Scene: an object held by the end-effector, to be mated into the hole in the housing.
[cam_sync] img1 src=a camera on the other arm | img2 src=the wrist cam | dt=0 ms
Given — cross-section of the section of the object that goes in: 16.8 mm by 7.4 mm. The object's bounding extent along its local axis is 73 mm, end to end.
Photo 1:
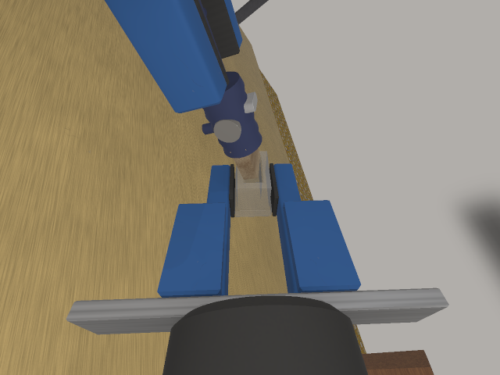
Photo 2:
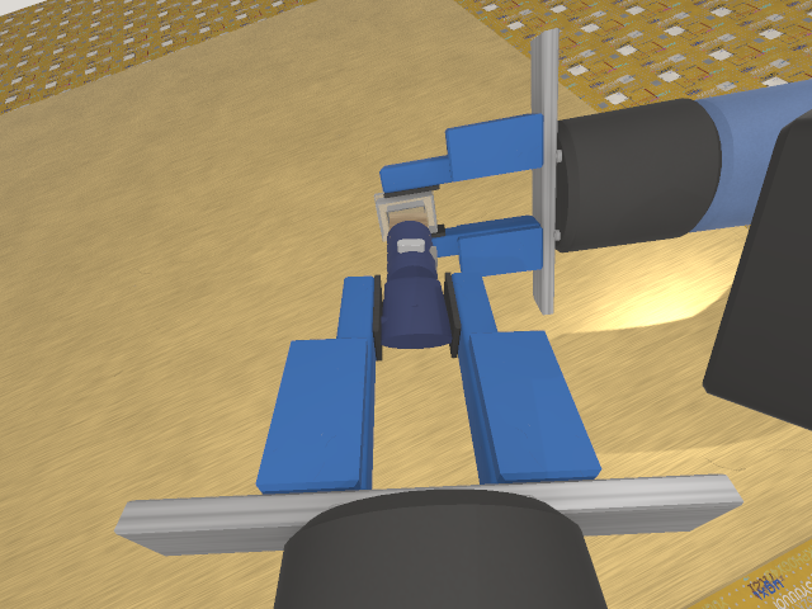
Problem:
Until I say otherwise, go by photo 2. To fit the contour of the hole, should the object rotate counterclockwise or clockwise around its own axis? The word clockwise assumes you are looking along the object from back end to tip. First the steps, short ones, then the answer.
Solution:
Across its tip, its midline runs from (390, 220) to (424, 219)
Matched to the hole, that would run from (391, 222) to (424, 217)
So it's rolled about 8° clockwise
So: counterclockwise
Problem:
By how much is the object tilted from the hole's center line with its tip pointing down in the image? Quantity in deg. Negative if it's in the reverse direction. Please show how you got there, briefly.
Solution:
Tip at (407, 219)
50 mm back along its center line: (413, 292)
If it were straight, that would be at (412, 255)
The difference has a component of 39.9 px down in the image
At about 2.63 px/mm, that's 39.9 / 2.63 = 15.2 mm
Its back end leans asin(15.2 / 50) = 18° that way, so its tip points up in the image
So: -18
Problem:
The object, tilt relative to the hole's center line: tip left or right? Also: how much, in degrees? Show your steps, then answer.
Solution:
Tip at (407, 219)
50 mm back along its center line: (413, 292)
If it were straight, that would be at (412, 255)
The difference has a component of 1.7 px right
At about 2.83 px/mm, that's 1.7 / 2.83 = 0.6 mm
Its back end leans asin(0.6 / 50) = 1° that way, so its tip points left
So: left, 1°
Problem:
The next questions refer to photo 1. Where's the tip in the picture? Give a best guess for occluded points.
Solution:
(252, 167)
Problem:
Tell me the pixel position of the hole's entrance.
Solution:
(252, 168)
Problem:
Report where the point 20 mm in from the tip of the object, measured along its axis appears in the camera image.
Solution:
(239, 137)
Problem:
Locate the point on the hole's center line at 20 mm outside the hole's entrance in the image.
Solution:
(253, 138)
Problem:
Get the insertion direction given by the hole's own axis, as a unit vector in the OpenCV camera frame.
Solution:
[0.00, 0.62, 0.78]
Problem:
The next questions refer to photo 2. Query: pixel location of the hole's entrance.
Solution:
(407, 219)
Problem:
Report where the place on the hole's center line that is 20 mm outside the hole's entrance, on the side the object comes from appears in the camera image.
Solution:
(408, 230)
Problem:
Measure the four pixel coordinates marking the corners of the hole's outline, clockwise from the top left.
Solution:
(386, 213), (425, 206), (427, 225), (389, 231)
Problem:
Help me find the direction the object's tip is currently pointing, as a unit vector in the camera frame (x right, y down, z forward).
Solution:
[-0.04, -0.70, 0.71]
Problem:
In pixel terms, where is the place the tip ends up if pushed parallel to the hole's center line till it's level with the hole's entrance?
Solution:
(407, 219)
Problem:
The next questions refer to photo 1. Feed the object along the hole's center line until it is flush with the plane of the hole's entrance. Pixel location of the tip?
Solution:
(252, 168)
